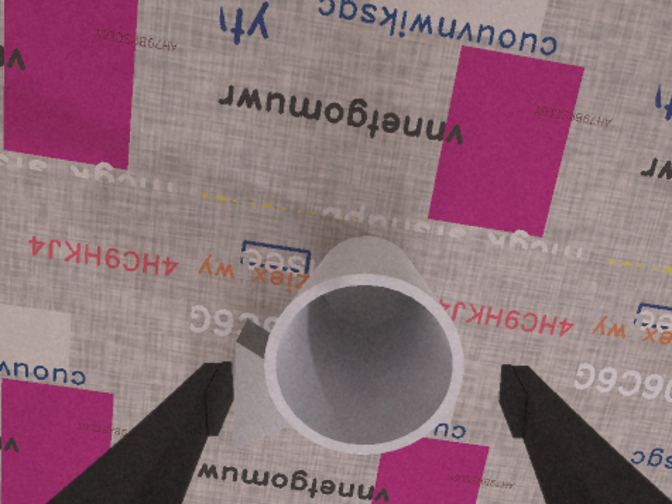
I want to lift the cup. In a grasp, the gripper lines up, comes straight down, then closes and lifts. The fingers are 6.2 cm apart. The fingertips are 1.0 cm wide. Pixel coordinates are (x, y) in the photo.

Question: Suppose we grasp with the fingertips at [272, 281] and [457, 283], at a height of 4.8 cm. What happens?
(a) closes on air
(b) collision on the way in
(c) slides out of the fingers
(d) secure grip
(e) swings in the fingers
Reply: d
